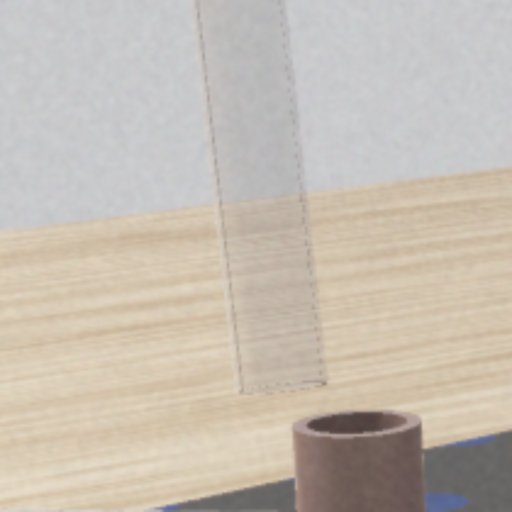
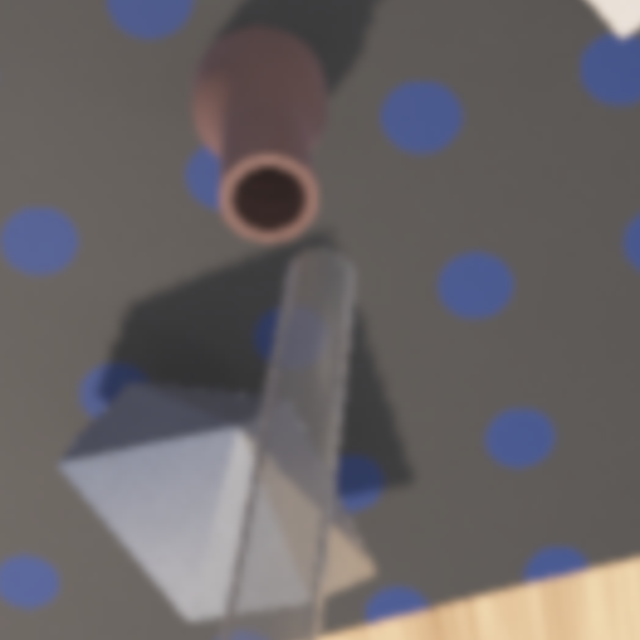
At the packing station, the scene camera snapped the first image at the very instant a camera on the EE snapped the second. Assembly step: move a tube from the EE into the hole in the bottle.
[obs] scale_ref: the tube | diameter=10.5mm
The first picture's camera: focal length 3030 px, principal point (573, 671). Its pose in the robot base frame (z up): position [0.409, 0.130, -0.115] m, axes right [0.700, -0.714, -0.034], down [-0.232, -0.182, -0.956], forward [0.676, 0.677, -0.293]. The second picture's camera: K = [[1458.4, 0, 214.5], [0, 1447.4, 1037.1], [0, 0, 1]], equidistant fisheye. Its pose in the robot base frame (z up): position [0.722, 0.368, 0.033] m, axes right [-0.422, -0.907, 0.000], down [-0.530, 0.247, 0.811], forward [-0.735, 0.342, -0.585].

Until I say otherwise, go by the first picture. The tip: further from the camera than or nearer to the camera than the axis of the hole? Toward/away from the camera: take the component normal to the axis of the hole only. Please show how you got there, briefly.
The first picture: tip at (282, 387), hole at (356, 422)
The second picture: tip at (321, 277), hole at (269, 199)
Let g be the gap along the axis, d the offset away from the first picture's camera, and s the offset to the right in the first picture
s ≈ -8.4 mm
In the first picture it looks 4.4 mm out along the axis: 0.98 g + 0.21 d = 4.4
In the second picture it looks 7.1 mm across the axis (right is positive): -0.93 d + 0.36 s = 7.1
Solving: g = 6.8 mm, d = -10.9 mm
=> nearer
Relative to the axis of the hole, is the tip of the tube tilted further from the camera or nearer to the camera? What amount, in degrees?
nearer, 6 deg
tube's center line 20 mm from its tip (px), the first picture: (262, 211)
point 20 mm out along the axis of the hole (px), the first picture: (347, 254)
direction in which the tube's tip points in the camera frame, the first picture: [0.10, 0.98, 0.19]
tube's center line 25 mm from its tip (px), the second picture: (311, 348)
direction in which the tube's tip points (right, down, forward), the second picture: [0.12, -0.82, 0.56]
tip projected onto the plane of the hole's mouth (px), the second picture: (319, 260)
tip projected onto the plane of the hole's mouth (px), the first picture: (286, 446)
